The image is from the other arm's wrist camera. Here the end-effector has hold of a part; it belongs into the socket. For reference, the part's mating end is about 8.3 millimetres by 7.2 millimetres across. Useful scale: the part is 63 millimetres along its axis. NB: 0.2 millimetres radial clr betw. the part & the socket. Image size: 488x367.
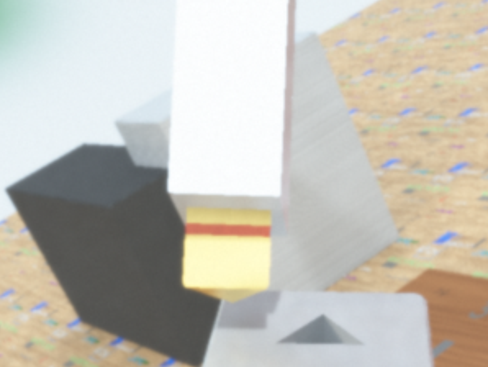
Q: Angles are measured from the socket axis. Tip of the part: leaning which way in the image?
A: Left
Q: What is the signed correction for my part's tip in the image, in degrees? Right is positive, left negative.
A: 3°
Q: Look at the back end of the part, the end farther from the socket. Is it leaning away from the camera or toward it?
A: Away
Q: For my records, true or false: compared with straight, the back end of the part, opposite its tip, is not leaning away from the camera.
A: False
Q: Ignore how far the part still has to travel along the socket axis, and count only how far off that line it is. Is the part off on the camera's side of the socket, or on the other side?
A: the other side
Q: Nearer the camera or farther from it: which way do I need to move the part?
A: Nearer the camera.
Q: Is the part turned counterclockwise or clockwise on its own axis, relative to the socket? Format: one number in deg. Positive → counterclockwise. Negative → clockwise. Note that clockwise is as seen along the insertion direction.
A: 0
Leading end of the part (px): (228, 293)
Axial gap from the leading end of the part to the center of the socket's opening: 3.9 mm
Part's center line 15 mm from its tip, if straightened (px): (222, 143)
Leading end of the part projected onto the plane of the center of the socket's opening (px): (229, 328)
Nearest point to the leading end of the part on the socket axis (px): (321, 297)
